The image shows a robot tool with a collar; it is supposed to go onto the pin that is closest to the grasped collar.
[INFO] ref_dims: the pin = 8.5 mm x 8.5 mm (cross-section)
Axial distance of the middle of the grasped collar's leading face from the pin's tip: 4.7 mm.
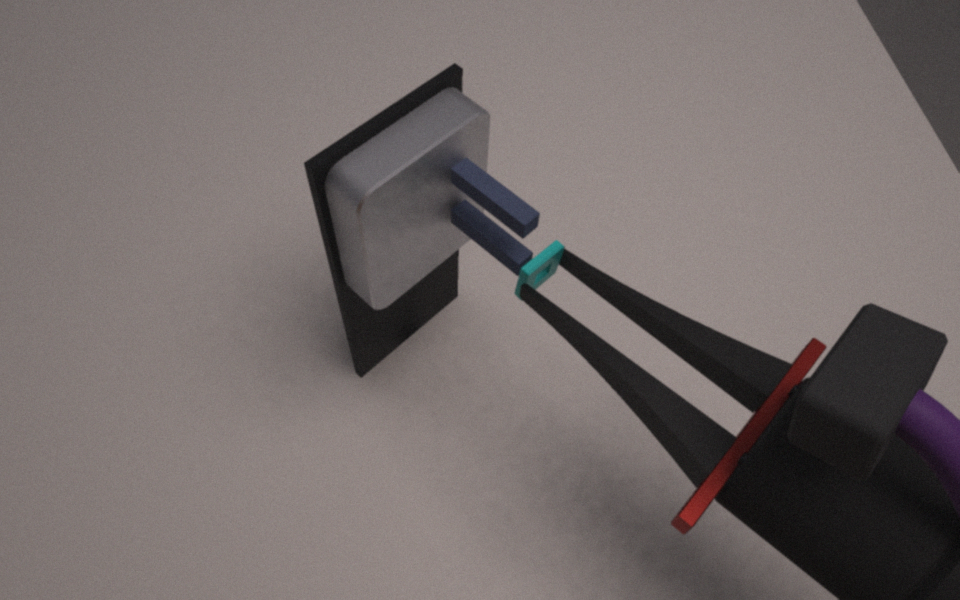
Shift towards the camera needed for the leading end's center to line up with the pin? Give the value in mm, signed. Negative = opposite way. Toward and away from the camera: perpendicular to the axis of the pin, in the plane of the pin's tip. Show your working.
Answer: Leading end at (534, 267), pin at (525, 264)
Gap along the axis ≈ 4.7 mm
Pushed straight on, it lands at (526, 260)
Its miss has a component of 2.1 px towards the camera
Scale that way ≈ 0.8 px/mm
Offset = 2.1 / 0.8 = 2.6 mm
Final answer: -2.6

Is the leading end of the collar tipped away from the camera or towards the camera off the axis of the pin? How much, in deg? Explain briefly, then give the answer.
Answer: Leading end at (534, 267)
10 mm back along its center line: (552, 283)
If it were straight, that would be at (553, 281)
The difference has a component of 0.3 px away from the camera
At about 0.71 px/mm, that's 0.3 / 0.71 = 0.4 mm
Its back end leans asin(0.4 / 10) = 2° that way, so its leading end points towards the camera
Final answer: towards, 2 degrees

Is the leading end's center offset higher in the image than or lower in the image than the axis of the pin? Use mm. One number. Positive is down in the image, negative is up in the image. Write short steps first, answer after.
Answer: Leading end at (534, 267), pin at (525, 264)
Gap along the axis ≈ 4.7 mm
Pushed straight on, it lands at (526, 260)
Its miss has a component of 4.0 px up in the image
Scale that way ≈ 2.47 px/mm
Offset = 4.0 / 2.47 = 1.6 mm
Final answer: -1.6

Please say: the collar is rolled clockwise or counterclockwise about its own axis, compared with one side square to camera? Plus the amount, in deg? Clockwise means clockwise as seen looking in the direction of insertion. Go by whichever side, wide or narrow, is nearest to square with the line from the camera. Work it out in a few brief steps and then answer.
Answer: Across its leading end, its midline runs from (516, 281) to (552, 252)
Square to the camera, that would run from (517, 286) to (552, 247)
So it's rolled about 29° clockwise
Final answer: clockwise, 29 degrees
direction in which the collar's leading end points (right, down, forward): [-0.69, -0.66, 0.29]
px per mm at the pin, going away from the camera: 0.8
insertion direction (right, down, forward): [-0.72, -0.61, 0.34]
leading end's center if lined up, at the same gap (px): (533, 271)
